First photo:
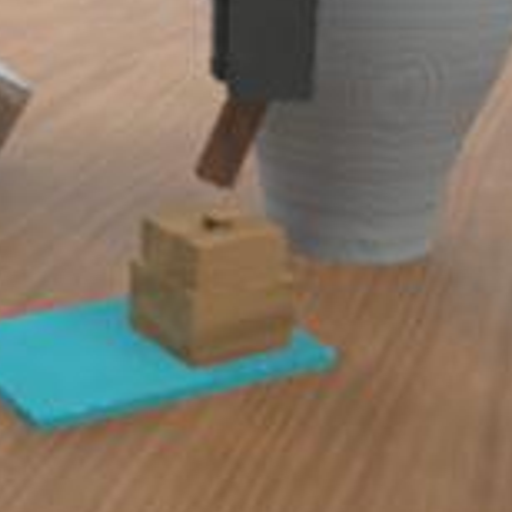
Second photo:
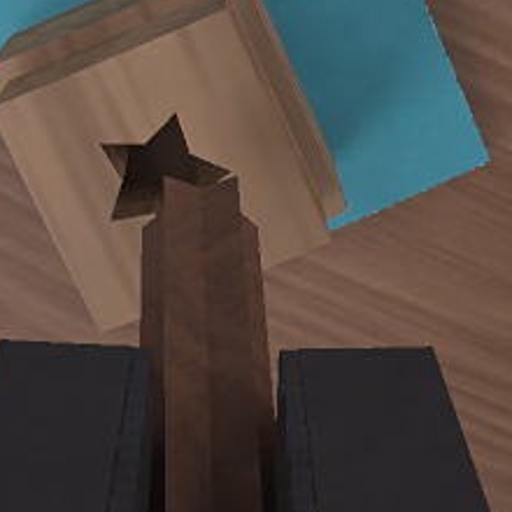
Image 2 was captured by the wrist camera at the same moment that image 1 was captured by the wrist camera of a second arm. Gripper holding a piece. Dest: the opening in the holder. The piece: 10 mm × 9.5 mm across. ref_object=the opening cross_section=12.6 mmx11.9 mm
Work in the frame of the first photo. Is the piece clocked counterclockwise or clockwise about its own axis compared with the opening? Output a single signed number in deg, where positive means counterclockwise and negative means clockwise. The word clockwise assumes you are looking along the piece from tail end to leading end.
-25
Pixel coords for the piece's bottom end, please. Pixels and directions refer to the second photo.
[200, 213]
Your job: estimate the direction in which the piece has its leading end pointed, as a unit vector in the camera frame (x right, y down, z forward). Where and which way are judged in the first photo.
[-0.36, 0.92, 0.16]
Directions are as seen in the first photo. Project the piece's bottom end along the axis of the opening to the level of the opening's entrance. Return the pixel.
[210, 218]
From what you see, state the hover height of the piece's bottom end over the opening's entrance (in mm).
9.2 mm
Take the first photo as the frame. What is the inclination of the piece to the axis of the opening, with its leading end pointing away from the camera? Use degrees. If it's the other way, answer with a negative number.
-7
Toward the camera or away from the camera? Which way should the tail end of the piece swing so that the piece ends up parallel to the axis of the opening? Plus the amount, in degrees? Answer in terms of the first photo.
Toward, 7 degrees
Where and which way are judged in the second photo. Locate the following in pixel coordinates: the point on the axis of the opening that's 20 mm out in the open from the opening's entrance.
[148, 257]
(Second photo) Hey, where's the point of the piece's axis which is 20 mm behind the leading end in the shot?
[206, 388]
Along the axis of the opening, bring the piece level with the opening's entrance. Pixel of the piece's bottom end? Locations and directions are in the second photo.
[202, 179]
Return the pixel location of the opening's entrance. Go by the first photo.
[213, 223]
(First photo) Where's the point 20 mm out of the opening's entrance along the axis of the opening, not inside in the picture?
[216, 143]
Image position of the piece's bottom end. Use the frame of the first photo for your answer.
[211, 182]
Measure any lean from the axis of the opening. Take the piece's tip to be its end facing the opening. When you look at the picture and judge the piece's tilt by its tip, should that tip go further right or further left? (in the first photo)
The tip should go further right.
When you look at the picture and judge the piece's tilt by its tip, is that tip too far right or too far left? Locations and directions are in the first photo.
The tip is too far left.
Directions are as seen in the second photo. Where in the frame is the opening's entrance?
[161, 178]
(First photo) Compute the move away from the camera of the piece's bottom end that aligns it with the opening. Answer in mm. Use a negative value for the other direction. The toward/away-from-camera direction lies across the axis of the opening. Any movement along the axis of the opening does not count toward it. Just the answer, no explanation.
-3.7
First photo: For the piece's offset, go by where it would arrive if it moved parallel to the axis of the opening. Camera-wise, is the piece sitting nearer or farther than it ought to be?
farther
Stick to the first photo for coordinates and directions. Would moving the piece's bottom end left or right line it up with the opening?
Right
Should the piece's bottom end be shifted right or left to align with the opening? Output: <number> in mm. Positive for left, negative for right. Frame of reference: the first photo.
-0.7
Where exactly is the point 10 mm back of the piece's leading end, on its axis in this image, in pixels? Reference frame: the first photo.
[228, 144]
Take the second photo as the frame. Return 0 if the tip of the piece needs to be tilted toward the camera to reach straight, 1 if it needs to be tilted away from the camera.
1
